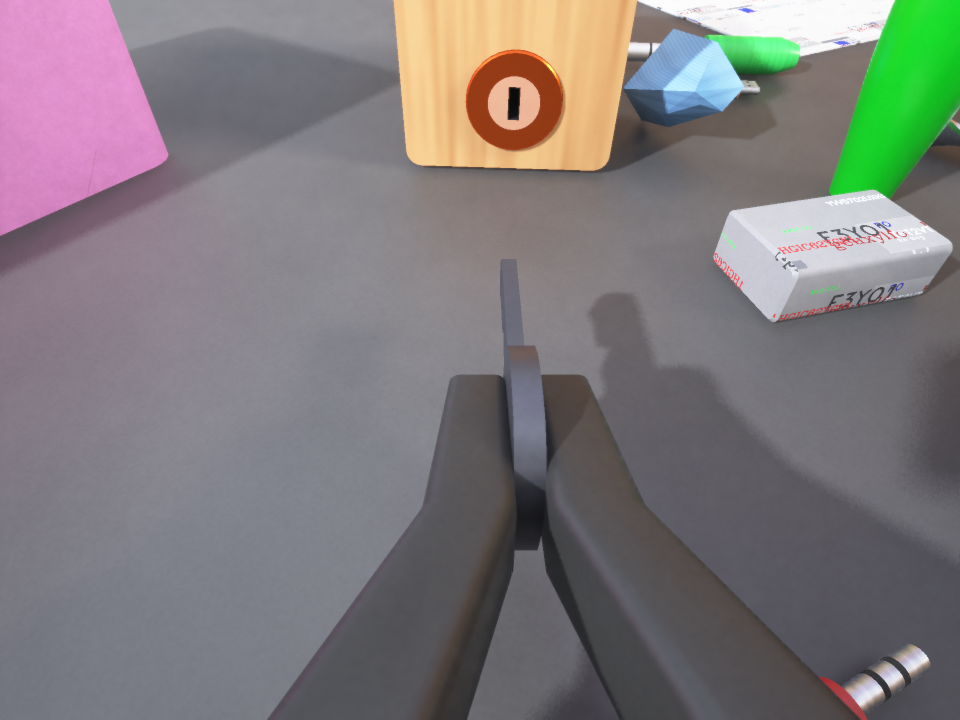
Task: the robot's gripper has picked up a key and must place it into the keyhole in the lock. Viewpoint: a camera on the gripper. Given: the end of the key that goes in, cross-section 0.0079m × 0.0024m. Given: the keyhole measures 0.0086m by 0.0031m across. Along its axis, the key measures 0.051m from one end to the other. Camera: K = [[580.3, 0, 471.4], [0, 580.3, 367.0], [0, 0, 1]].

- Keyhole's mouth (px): (513, 103)
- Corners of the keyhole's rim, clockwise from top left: (508, 87), (520, 87), (518, 120), (507, 120)
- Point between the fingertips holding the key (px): (517, 411)
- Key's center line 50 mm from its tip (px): (525, 526)
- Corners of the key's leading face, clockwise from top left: (500, 261), (514, 261), (513, 273), (500, 273)
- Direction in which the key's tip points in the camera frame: [0.00, -0.72, 0.70]
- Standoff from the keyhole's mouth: 74 mm
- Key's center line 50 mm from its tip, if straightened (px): (497, 525)
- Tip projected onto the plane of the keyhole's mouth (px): (513, 99)
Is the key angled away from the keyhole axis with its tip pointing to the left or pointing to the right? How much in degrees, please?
Left, 4°
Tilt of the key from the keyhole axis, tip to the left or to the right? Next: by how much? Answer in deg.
Left, 4°
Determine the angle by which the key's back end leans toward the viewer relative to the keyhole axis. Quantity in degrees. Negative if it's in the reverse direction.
0
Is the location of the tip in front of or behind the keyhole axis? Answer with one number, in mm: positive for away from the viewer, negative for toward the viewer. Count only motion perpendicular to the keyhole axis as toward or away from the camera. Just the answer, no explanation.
-1
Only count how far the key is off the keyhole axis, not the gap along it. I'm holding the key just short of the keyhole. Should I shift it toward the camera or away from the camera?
I should shift it away from the camera.
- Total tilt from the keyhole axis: 4°
